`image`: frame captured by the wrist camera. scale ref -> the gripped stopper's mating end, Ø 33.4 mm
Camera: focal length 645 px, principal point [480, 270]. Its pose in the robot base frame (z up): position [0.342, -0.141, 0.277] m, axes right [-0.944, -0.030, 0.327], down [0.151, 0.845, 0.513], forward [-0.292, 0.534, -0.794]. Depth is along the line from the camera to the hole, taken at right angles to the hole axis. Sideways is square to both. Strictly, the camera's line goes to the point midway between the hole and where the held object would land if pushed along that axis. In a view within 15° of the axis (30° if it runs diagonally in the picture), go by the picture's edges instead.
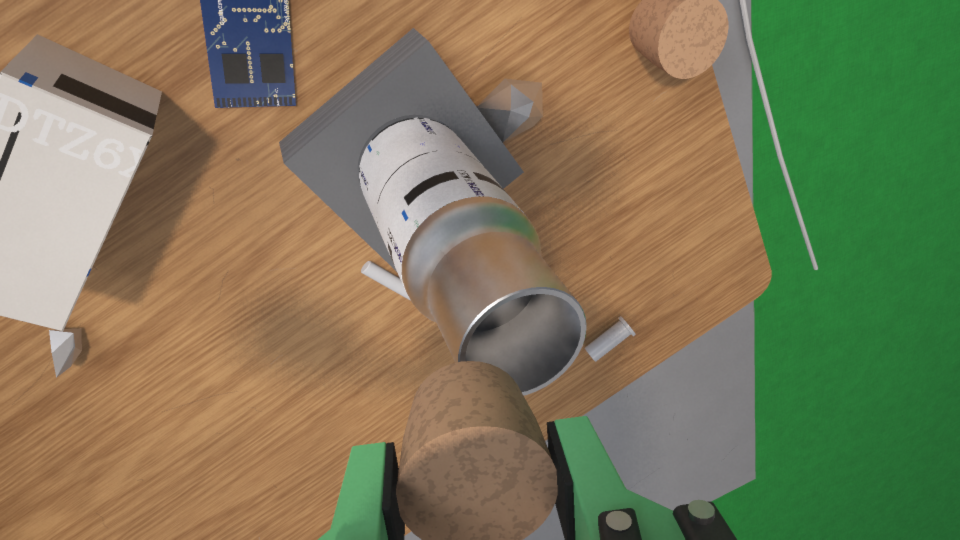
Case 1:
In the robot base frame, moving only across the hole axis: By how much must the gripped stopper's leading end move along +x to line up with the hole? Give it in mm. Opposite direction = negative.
-19.8
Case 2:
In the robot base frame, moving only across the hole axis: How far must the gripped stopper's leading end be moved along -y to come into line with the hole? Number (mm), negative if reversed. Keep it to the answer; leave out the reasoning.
7.7
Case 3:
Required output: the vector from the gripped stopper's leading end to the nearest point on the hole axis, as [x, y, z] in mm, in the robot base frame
[-19.8, -7.7, 0.0]
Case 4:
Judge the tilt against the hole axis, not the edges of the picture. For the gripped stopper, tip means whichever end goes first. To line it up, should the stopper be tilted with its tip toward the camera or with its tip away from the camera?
Tilt it 14° with its tip toward the camera.
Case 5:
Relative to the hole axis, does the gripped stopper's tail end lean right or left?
left
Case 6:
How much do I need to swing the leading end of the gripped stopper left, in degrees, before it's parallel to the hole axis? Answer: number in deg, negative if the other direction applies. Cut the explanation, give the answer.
9
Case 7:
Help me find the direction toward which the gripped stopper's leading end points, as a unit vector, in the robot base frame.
[-0.24, 0.15, -0.96]
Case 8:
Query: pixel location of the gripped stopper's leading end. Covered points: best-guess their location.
[467, 408]
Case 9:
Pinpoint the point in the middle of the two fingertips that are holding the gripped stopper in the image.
[474, 463]
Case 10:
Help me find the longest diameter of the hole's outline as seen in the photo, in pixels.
124
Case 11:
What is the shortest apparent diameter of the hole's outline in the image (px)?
88
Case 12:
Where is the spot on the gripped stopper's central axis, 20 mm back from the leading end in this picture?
[474, 460]
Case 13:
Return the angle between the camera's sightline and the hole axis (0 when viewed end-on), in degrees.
45
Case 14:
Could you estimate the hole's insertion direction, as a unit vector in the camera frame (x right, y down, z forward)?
[-0.33, -0.51, 0.79]
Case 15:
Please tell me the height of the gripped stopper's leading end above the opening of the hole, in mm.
10.7
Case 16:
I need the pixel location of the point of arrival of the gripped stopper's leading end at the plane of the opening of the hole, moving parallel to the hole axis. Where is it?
[455, 381]
